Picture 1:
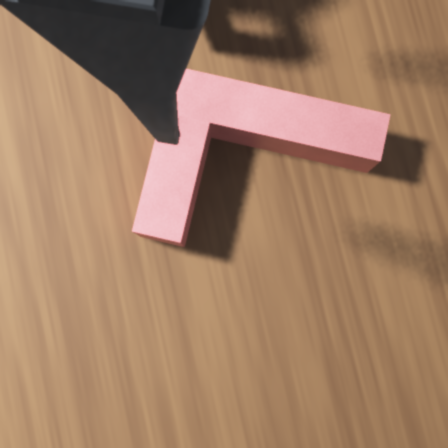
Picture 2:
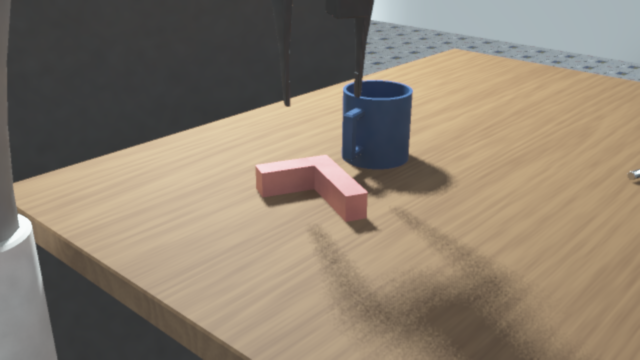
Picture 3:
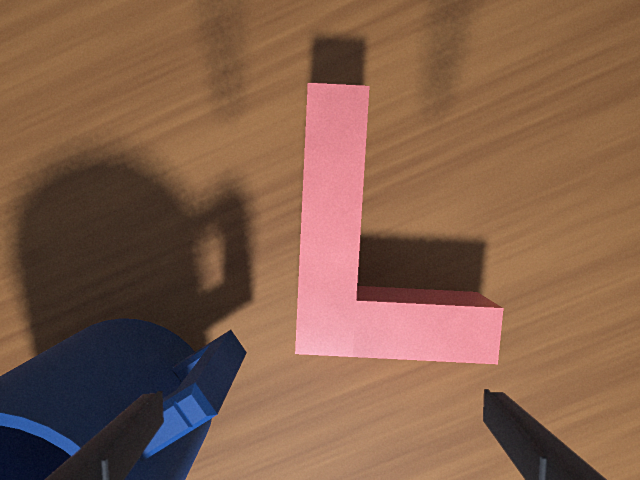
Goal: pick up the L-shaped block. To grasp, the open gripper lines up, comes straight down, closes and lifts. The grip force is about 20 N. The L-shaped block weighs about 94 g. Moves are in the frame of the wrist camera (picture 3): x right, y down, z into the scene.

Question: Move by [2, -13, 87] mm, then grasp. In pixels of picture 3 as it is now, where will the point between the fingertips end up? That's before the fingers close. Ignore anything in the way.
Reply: [326, 298]

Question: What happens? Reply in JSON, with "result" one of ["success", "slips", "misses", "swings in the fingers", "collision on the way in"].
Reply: {"result": "collision on the way in"}
